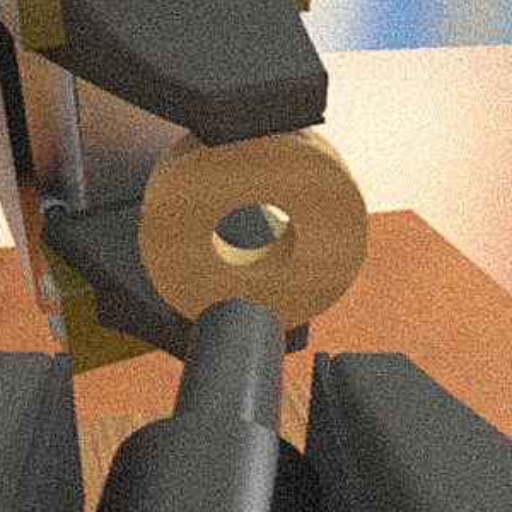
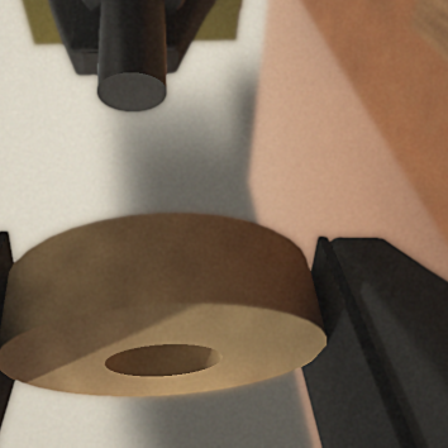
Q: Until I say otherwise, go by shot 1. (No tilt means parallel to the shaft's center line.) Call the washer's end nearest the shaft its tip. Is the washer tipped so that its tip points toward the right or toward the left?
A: Its tip points toward the right.

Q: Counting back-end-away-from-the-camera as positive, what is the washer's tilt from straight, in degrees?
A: 2 degrees

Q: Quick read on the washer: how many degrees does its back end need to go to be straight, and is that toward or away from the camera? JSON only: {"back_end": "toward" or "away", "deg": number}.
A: {"back_end": "toward", "deg": 2}

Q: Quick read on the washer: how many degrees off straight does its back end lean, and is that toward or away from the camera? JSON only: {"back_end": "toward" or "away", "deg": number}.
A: {"back_end": "away", "deg": 2}

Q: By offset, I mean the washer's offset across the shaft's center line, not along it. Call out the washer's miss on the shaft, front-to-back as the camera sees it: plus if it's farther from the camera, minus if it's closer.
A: +2.8 mm
